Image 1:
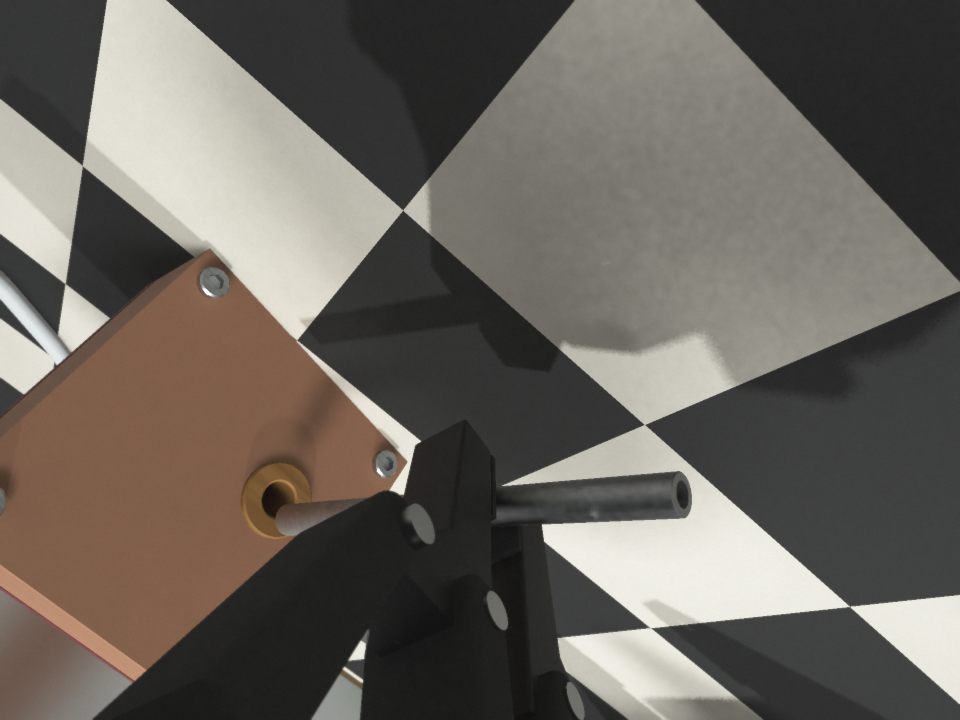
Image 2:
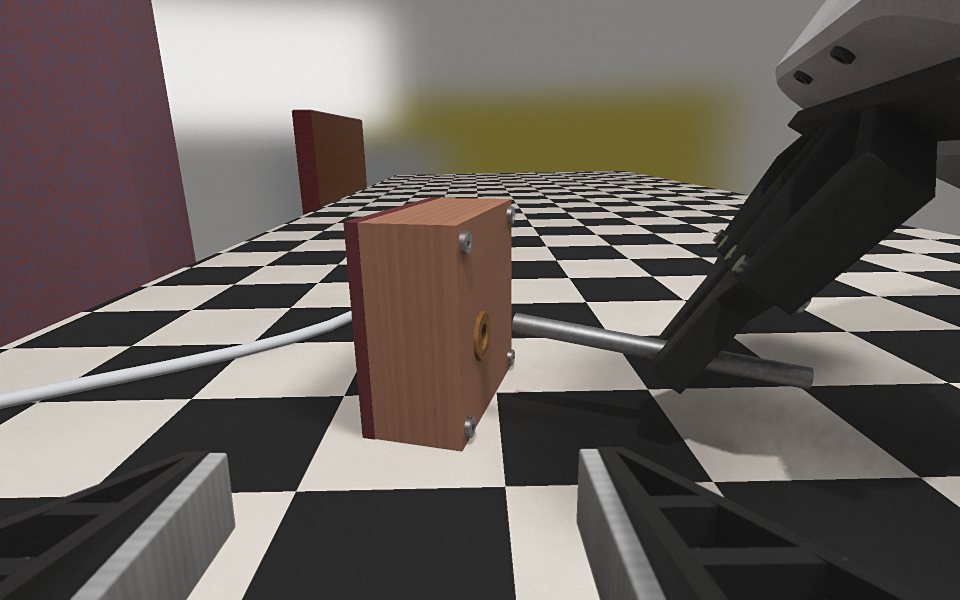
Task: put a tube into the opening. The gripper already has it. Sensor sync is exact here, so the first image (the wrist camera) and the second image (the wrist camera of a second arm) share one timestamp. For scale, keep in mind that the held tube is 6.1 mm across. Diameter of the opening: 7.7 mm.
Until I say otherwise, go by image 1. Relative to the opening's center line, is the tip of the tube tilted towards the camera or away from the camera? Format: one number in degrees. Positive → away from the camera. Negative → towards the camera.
-6
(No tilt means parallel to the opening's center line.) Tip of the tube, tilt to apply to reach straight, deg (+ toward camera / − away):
-6°
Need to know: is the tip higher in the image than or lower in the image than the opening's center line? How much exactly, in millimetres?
Lower, 4.1 mm
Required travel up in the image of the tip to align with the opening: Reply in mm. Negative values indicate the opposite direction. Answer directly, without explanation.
4.1
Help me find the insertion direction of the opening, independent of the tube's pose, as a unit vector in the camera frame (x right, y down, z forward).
[-0.70, 0.16, 0.70]
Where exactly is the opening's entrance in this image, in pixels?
(279,499)
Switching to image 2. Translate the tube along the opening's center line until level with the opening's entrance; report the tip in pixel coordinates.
(484,319)
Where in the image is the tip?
(514,322)
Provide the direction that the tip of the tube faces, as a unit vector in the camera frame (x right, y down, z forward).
[-0.94, -0.17, 0.30]
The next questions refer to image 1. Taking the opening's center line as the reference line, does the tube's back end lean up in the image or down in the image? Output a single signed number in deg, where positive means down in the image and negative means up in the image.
-1
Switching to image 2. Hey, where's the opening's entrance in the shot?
(484,336)
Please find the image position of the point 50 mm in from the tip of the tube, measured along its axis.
(679,353)
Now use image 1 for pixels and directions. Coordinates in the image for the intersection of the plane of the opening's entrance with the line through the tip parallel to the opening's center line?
(263,520)
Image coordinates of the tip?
(288,519)
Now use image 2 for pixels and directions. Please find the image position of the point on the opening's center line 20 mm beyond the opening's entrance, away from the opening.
(545,341)
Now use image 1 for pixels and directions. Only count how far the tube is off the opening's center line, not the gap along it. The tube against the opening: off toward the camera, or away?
toward the camera
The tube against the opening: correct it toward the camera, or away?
away
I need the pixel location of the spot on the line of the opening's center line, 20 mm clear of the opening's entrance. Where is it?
(331,496)
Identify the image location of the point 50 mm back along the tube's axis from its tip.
(482,507)
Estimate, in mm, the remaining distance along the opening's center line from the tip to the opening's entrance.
10.2 mm
